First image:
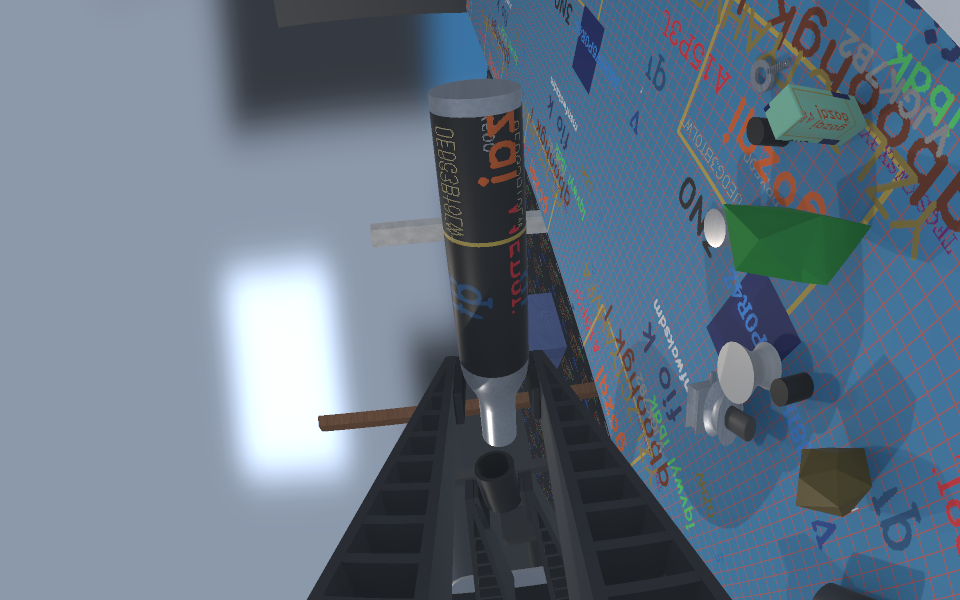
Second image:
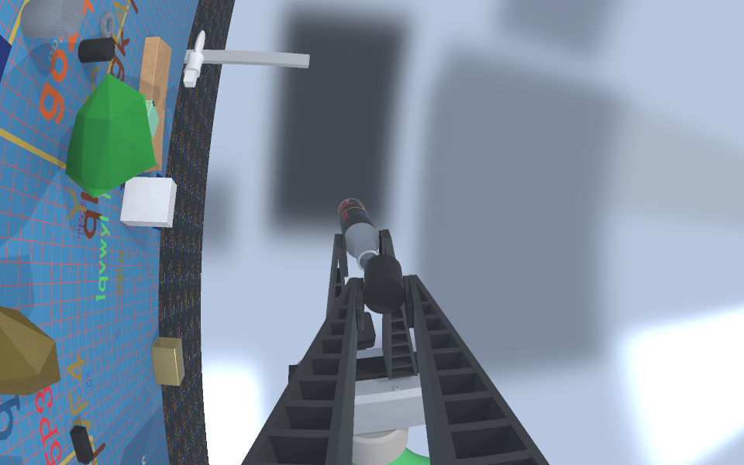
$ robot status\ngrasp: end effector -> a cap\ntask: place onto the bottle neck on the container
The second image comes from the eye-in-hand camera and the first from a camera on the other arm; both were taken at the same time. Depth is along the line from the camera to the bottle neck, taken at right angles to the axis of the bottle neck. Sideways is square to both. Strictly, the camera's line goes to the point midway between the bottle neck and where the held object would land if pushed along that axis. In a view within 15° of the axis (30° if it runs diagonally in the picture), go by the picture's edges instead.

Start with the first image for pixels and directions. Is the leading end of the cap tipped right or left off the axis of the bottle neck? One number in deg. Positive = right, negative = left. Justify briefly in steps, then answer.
Leading end at (493, 465)
20 mm back along its center line: (502, 495)
If it were straight, that would be at (496, 492)
The difference has a component of 6.5 px right
At about 2.39 px/mm, that's 6.5 / 2.39 = 2.7 mm
Its tail end leans asin(2.7 / 20) = 8° that way, so its leading end points left
Answer: -8
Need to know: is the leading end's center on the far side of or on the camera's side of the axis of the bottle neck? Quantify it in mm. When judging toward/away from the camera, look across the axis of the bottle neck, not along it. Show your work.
The first image: leading end at (493, 465), bottle neck at (499, 433)
The second image: leading end at (382, 271), bottle neck at (369, 261)
Let g be the gap along the axis, d the offset away from the first image's camera, and s the offset to the right in the first image
s ≈ -3.1 mm
In the first image it looks 12.3 mm out along the axis: 0.63 g - 0.78 d - 0.01 s = 12.3
In the second image it looks 5.8 mm out along the axis: 0.36 g - 0.9 d - 0.26 s = 5.8
Solving: g = 25.0 mm, d = 4.4 mm
Answer: far side, 4.4 mm
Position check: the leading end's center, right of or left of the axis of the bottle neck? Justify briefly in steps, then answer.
Leading end at (493, 465), bottle neck at (499, 433)
Gap along the axis ≈ 24.9 mm
Pushed straight on, it lands at (490, 425)
Its miss has a component of 8.8 px left
Scale that way ≈ 2.84 px/mm
Offset = 8.8 / 2.84 = 3.1 mm
Answer: left
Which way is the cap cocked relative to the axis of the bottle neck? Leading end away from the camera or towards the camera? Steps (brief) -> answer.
Leading end at (493, 465)
20 mm back along its center line: (502, 495)
If it were straight, that would be at (496, 492)
The difference has a component of 3.6 px towards the camera
At about 1.98 px/mm, that's 3.6 / 1.98 = 1.8 mm
Its tail end leans asin(1.8 / 20) = 5° that way, so its leading end points away from the camera
Answer: away
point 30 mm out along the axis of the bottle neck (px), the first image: (502, 481)
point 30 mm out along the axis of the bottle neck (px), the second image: (377, 285)
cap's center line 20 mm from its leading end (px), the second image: (383, 294)
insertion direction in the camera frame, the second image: [-0.13, -0.27, 0.96]
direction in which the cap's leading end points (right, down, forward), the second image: [0.00, -0.36, 0.93]
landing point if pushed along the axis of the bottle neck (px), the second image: (375, 252)
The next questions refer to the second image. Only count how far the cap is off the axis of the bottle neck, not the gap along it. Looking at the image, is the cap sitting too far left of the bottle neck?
No
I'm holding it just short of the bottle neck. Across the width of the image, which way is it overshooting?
To the right.
